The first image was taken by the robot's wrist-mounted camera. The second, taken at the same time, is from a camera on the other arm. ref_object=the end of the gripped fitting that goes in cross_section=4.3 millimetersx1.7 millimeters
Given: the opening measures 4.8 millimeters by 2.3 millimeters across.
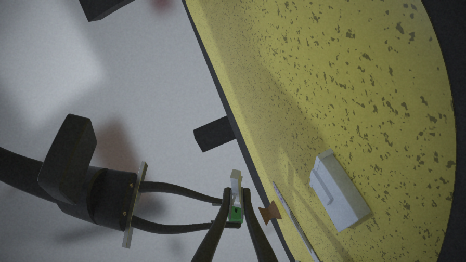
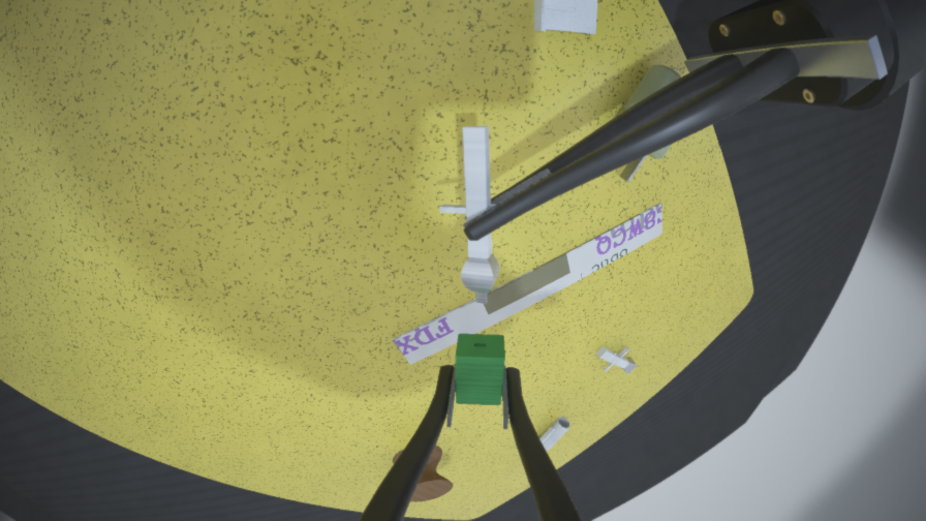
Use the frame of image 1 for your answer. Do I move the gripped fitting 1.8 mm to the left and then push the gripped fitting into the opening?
Not yet. Tilt the gripped fitting's rear end 3° to the right and 3° toward the viewer, pivoting on its leading end. Roll it 14° anticlockwise, as seen from its rear end. Then make that move, and push it straight in.
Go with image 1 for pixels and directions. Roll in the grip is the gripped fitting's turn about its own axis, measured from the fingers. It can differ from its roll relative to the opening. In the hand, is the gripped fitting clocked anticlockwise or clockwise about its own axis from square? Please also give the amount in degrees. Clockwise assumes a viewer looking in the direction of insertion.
Can't tell exactly from this view: somewhere between 19° clockwise and 19° anticlockwise. A closer look or another angle would help.
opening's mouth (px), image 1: [236, 210]
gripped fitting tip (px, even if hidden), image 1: [238, 205]
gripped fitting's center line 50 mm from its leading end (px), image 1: [236, 181]
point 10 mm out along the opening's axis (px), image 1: [236, 207]
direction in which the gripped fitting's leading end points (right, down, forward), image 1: [0.05, 0.66, 0.75]
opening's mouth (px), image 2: [480, 345]
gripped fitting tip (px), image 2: [481, 302]
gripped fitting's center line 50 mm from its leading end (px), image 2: [477, 159]
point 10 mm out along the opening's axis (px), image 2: [481, 322]
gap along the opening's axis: 17.2 mm
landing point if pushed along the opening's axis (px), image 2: [480, 342]
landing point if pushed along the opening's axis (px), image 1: [237, 210]
